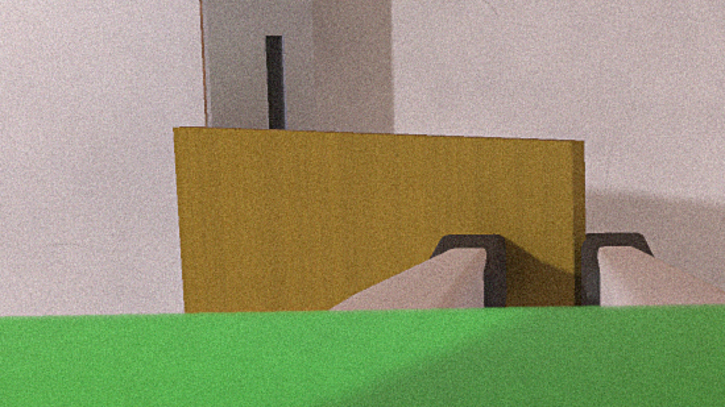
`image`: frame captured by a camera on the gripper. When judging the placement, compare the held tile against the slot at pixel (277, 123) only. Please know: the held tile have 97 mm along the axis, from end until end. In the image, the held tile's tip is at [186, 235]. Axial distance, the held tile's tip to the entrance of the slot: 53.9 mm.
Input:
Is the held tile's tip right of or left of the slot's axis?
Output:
left

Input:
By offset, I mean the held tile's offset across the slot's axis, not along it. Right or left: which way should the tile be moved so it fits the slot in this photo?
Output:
right

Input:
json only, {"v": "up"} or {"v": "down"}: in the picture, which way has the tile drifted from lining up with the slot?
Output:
{"v": "down"}

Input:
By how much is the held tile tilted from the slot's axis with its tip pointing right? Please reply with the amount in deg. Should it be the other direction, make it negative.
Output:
-35

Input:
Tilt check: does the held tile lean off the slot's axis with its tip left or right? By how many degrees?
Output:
35 deg left

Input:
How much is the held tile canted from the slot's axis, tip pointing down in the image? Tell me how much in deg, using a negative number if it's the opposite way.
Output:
1

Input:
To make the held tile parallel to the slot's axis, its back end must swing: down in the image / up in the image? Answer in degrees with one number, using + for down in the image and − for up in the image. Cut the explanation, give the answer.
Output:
1
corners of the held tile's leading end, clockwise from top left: [172, 127], [188, 126], [201, 339], [185, 343]
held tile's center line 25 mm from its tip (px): [269, 245]
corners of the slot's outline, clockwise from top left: [265, 35], [282, 35], [288, 209], [272, 210]
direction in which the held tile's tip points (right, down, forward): [-0.84, -0.06, 0.54]
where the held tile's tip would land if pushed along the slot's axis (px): [184, 202]
